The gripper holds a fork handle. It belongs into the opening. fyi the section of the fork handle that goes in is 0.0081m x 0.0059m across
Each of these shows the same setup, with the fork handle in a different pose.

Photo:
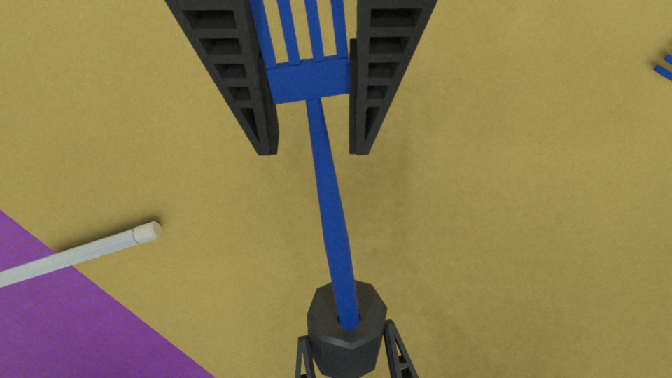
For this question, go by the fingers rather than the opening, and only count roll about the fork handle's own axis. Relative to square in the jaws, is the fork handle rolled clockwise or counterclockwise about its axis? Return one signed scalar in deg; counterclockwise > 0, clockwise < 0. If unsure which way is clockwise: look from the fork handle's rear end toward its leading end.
7
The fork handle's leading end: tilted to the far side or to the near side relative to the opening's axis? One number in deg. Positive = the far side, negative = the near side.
2
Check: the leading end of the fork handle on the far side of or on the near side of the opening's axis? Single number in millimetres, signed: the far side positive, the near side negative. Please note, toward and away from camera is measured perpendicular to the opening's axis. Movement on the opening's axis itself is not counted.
-5
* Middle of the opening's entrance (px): (349, 318)

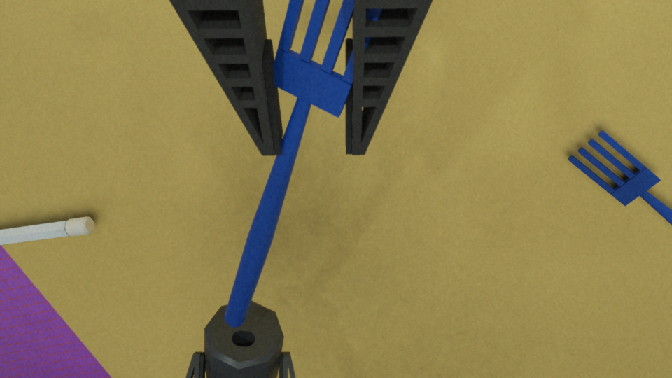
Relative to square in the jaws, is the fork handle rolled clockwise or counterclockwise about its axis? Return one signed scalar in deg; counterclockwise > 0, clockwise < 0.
-21
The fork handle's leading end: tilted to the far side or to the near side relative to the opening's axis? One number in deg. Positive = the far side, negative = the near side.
7
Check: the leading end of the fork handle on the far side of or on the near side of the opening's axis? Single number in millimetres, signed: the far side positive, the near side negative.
-3
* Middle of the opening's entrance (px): (243, 338)

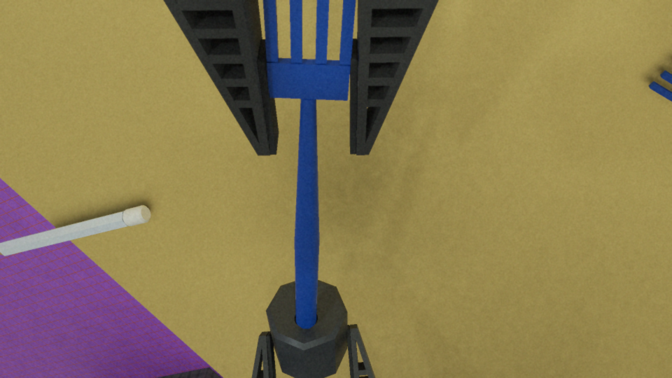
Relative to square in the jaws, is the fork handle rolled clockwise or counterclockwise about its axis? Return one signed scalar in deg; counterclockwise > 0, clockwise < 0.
0
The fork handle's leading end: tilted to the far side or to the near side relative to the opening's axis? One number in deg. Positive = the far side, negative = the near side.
2
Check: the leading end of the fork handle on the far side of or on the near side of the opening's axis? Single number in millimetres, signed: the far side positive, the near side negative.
-3
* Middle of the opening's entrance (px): (306, 318)

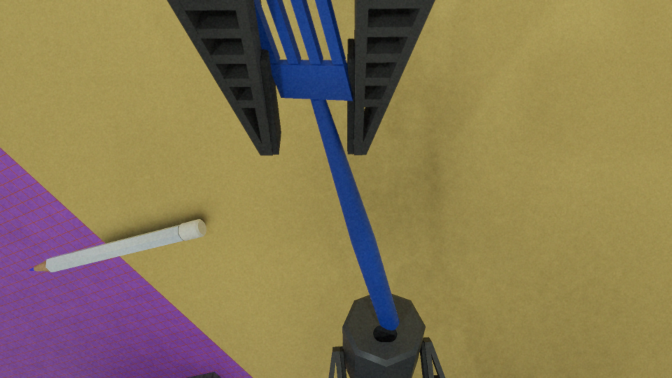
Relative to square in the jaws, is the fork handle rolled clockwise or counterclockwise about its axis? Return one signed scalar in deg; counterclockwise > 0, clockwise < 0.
-18
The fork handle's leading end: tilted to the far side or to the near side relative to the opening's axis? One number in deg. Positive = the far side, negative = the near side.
3
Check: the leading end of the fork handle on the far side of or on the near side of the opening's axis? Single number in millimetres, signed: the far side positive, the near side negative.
1
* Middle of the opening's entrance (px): (385, 333)
